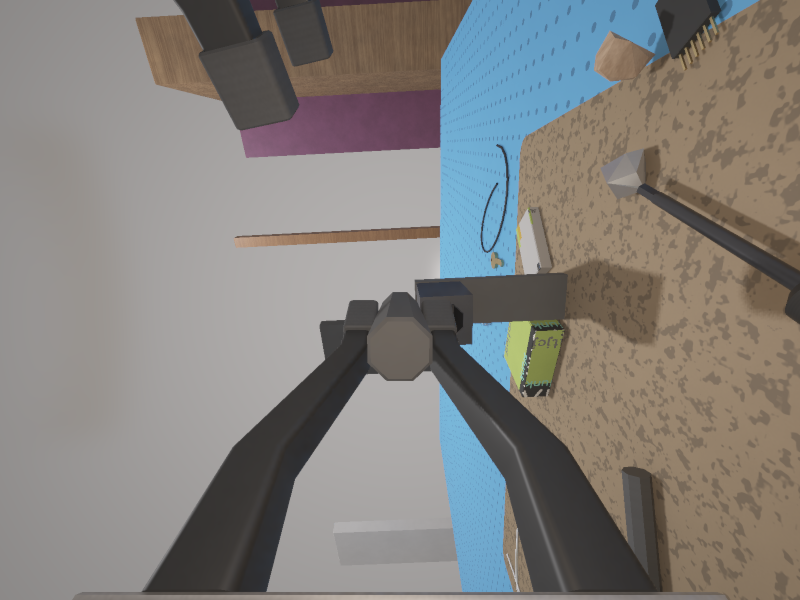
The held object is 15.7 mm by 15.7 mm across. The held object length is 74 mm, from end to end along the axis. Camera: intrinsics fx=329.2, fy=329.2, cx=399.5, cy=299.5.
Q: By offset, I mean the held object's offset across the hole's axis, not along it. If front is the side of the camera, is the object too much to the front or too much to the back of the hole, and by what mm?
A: Too much to the front, 21.5 mm.
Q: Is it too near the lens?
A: Yes
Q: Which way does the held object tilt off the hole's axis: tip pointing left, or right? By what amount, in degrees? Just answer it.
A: left, 2°
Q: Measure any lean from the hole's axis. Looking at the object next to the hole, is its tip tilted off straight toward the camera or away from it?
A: Its tip is tilted off away from the camera.
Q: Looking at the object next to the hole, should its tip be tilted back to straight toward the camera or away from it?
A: Its tip should be tilted back toward the camera.
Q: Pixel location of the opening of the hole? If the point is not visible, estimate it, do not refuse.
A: (446, 321)
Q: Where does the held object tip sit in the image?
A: (400, 308)
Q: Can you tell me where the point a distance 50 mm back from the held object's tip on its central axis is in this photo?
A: (399, 330)
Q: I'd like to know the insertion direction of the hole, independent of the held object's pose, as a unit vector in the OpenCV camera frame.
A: [0.00, -0.25, 0.97]
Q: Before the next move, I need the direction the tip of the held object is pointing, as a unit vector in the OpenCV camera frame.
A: [0.00, -0.11, 0.99]
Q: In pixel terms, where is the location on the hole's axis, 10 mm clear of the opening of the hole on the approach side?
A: (449, 327)
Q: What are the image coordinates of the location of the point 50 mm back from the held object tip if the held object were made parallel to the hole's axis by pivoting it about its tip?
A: (400, 352)
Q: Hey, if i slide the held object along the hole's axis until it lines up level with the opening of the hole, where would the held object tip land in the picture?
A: (399, 294)
